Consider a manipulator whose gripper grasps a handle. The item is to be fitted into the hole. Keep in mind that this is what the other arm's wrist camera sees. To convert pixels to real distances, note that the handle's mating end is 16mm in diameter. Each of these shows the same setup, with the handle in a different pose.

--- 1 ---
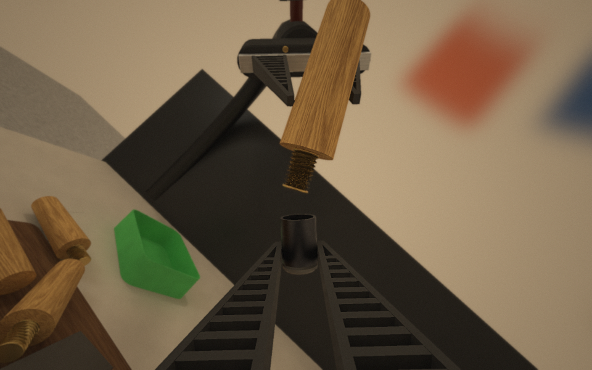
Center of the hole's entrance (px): [298, 217]

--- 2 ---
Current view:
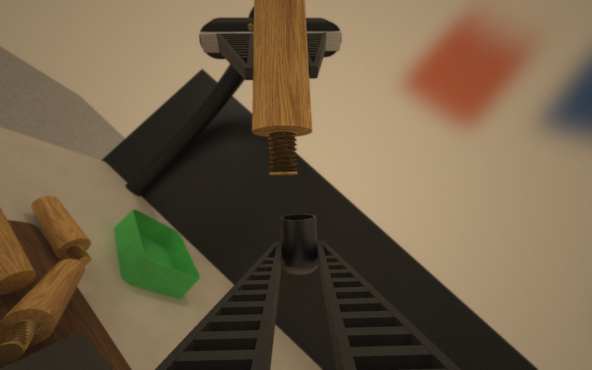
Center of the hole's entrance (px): [298, 217]

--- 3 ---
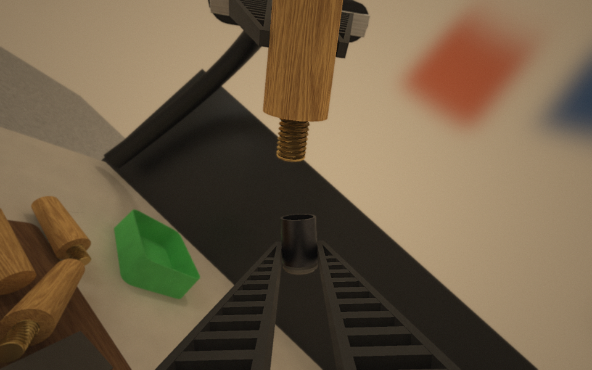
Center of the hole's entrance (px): [298, 217]

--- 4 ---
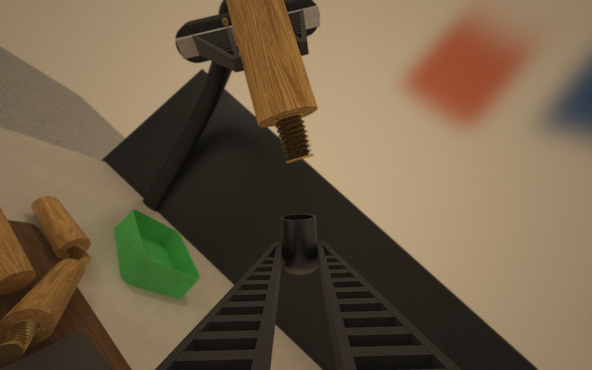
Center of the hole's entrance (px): [298, 217]

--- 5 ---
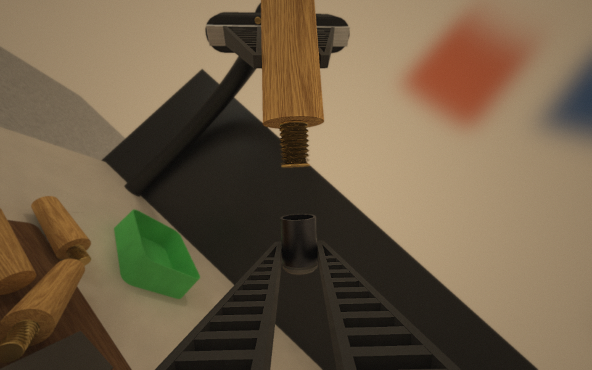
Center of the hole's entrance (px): [298, 217]

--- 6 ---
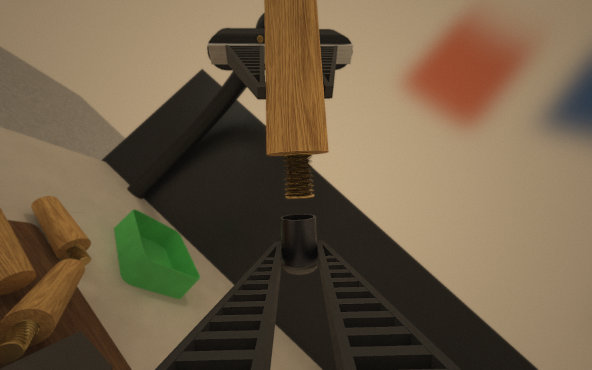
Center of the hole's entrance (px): [298, 217]

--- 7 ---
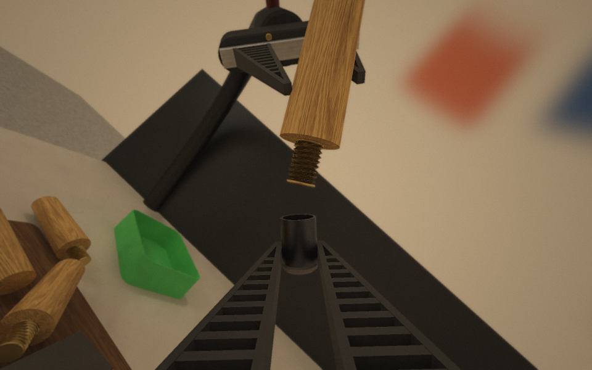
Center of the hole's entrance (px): [298, 217]

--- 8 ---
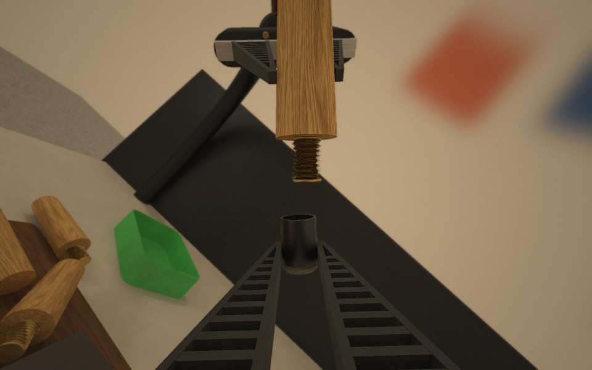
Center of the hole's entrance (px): [298, 217]
